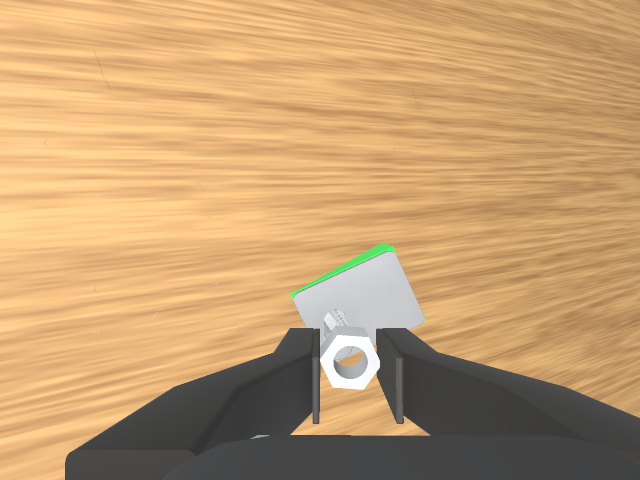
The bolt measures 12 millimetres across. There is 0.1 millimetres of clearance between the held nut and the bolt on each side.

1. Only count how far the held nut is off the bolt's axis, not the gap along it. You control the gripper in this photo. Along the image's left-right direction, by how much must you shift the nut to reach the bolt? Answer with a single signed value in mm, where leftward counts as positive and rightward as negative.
+3.2 mm

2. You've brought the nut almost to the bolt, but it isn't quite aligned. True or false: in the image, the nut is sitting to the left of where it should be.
False

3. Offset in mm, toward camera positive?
1.0 mm
